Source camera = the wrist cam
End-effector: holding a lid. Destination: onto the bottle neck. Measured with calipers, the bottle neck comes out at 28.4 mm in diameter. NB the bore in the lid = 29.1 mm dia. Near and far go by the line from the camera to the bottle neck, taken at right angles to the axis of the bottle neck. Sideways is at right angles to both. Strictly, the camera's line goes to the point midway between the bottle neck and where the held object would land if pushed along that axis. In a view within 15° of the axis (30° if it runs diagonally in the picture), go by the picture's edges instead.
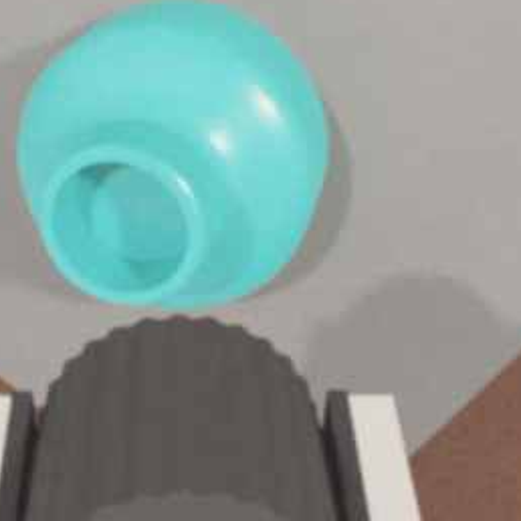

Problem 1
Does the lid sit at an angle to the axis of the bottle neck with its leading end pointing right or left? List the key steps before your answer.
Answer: Leading end at (178,433)
10 mm back along its center line: (179,495)
If it were straight, that would be at (154,489)
The difference has a component of 25.4 px right
At about 9.09 px/mm, that's 25.4 / 9.09 = 2.8 mm
Its back end leans asin(2.8 / 10) = 16° that way, so its leading end points left
Answer: Left

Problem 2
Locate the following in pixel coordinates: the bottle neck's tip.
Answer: (118,228)

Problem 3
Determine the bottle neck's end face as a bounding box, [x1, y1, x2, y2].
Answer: [40, 149, 200, 303]

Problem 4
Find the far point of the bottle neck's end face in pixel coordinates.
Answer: (85,290)

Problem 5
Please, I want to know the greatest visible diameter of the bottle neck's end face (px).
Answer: 169

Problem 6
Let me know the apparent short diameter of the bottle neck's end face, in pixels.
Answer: 144

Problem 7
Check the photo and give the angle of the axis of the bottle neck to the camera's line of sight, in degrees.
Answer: 33

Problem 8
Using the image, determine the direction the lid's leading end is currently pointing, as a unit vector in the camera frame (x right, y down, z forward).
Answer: [-0.03, -0.34, 0.94]

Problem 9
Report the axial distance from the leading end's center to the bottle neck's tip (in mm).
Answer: 41.0

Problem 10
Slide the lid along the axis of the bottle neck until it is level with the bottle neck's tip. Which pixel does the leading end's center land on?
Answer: (249,269)
